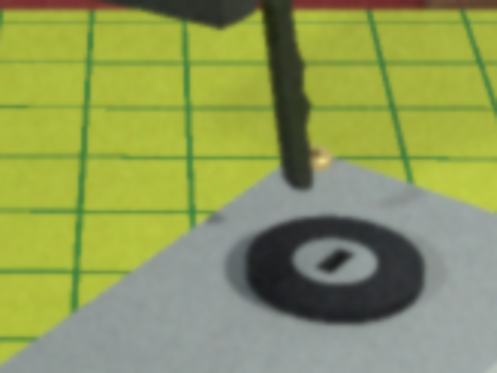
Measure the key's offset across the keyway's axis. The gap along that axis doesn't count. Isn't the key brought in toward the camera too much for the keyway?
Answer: No
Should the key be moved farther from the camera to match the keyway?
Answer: No
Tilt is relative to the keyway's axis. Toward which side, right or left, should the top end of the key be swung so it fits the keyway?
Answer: right
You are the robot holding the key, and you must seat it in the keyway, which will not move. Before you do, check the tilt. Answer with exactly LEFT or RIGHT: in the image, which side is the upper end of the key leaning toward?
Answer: LEFT
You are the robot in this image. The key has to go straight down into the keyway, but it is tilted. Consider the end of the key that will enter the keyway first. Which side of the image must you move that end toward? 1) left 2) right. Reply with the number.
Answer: 1
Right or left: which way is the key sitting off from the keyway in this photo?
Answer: left
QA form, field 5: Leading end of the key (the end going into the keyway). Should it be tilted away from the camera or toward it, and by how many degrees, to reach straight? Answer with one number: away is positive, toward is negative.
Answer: 7°
